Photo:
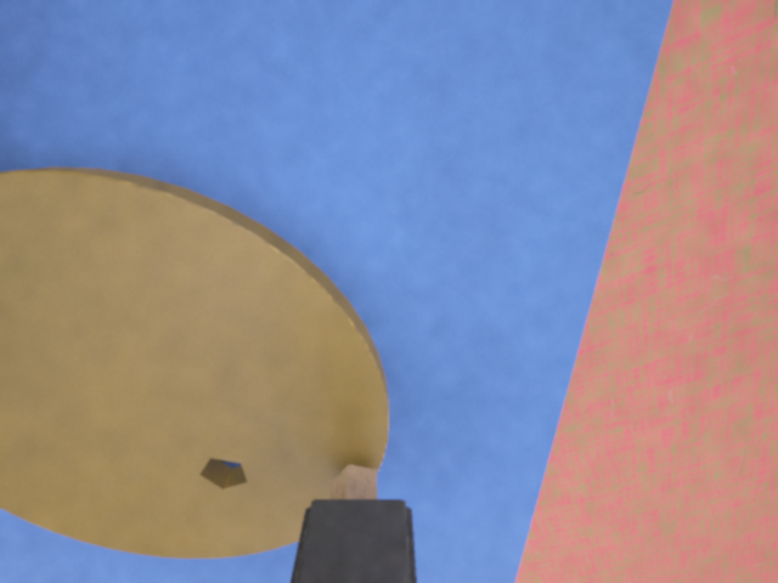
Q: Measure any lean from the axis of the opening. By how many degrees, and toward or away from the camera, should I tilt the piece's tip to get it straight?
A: 2.3 degrees, toward the camera.

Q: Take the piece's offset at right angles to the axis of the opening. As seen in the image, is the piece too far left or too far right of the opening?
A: Too far right
